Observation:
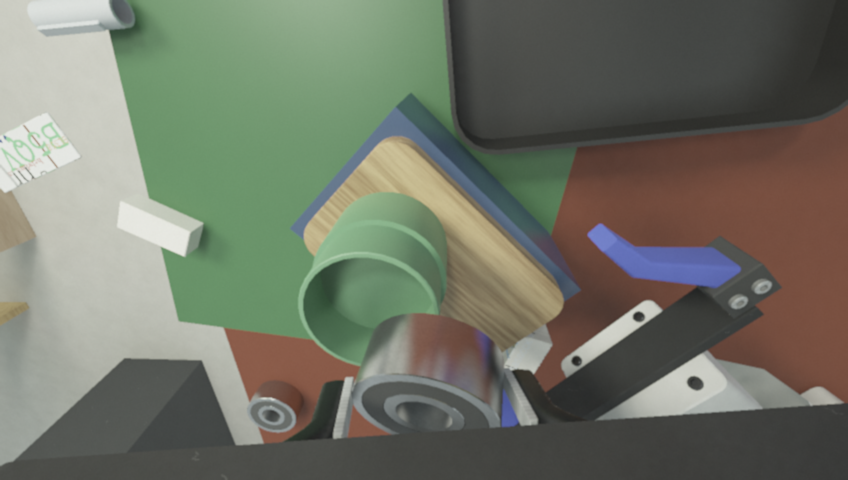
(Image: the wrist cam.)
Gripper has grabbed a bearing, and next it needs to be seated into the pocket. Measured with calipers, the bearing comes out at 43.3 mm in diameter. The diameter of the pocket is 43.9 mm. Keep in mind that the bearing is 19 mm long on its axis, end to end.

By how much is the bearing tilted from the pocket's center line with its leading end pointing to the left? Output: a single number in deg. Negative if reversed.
-5.6

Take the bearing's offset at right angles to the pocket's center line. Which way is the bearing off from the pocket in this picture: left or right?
right

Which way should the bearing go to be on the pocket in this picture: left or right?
left

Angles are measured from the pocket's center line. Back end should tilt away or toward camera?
toward

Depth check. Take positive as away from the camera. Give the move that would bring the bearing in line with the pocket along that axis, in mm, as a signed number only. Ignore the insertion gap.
-6

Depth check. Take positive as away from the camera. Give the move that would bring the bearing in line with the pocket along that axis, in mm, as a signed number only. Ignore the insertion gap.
-6
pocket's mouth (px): (368, 315)
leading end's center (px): (435, 356)
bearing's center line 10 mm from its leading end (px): (429, 385)
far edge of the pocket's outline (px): (362, 363)
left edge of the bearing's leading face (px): (370, 339)
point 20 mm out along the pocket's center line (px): (354, 360)
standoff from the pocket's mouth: 6 mm
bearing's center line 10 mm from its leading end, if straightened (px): (434, 380)
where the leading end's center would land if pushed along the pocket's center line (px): (435, 342)
